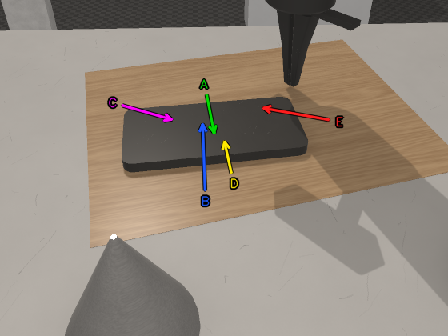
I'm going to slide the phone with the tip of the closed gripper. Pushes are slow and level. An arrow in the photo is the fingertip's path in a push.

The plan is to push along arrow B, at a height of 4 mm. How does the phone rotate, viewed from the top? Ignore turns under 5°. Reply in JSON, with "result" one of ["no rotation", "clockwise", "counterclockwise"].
{"result": "clockwise"}

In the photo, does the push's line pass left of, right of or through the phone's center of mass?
Left of it

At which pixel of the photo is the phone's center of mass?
[213, 131]

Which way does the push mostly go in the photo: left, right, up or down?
up
